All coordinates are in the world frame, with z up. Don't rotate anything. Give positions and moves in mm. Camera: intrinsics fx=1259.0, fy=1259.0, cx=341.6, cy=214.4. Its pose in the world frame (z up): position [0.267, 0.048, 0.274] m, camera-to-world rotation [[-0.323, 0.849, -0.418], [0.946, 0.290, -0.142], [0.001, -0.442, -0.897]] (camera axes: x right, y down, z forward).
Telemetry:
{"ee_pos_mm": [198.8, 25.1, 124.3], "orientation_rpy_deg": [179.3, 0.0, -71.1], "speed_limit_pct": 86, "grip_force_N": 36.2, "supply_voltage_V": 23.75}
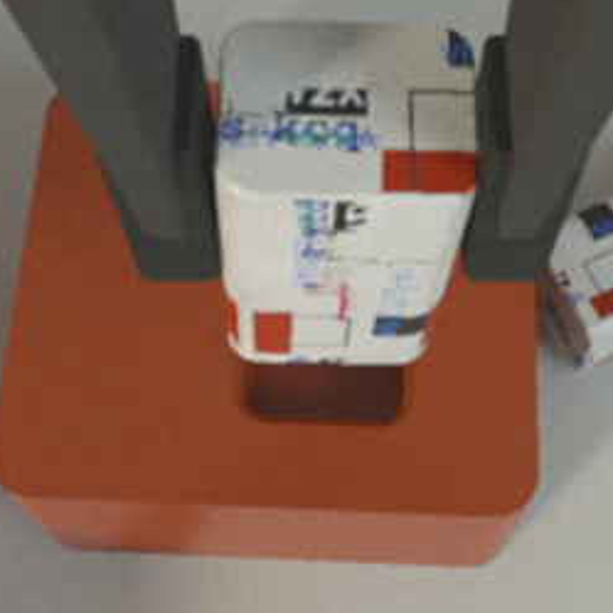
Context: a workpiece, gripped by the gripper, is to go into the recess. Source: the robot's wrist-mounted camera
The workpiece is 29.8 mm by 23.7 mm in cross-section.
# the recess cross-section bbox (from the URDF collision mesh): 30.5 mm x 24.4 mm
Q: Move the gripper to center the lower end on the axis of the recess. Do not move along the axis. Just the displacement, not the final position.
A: [-7.0, -3.6, 0.0]
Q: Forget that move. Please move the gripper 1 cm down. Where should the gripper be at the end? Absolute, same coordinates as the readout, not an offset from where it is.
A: [198.8, 25.1, 114.3]
